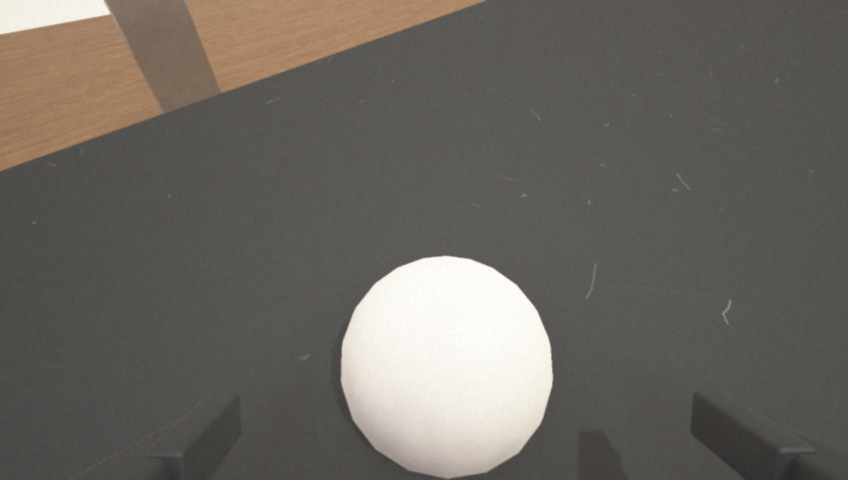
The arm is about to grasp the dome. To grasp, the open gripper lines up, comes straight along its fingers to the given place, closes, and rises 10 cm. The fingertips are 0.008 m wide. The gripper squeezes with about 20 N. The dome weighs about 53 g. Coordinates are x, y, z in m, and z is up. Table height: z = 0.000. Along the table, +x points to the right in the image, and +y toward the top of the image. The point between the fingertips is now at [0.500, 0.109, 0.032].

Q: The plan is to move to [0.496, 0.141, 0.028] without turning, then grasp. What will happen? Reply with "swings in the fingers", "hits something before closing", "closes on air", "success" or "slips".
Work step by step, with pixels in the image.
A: Open fingertips: [274, 303] and [616, 303]
Their height above the table: 0.028 m
Way in: clear.
The fingers overlap it by 0.014 m from their tips.
They meet a corner or a slope.
That's too steep for friction to hold.
Answer: slips

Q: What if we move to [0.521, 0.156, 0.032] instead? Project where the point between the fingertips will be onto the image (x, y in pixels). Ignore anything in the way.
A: [521, 257]

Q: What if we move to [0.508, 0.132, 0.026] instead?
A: [489, 333]

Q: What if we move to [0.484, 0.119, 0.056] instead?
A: [395, 315]

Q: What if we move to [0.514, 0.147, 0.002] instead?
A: [490, 330]
